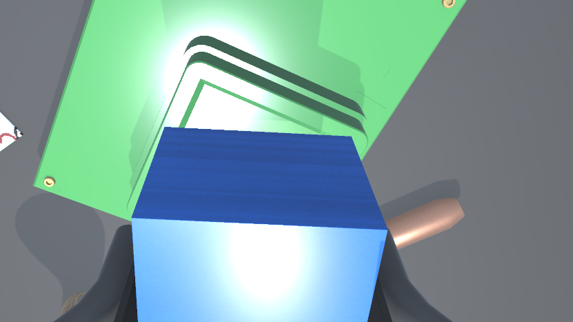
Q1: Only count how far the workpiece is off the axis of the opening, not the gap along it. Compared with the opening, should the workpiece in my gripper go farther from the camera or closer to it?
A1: It should go farther from the camera.

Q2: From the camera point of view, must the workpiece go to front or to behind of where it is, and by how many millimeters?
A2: To behind, 9 mm

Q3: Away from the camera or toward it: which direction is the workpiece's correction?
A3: Away from the camera.

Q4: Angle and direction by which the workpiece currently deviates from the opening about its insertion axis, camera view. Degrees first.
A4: 22° counterclockwise

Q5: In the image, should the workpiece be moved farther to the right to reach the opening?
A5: No

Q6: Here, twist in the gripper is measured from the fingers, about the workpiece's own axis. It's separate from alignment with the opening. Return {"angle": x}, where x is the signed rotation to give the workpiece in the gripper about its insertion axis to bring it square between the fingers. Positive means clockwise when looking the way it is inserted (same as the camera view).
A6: {"angle": -3}

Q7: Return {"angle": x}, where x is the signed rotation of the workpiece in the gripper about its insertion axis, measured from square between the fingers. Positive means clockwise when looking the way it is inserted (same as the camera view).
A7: {"angle": 3}
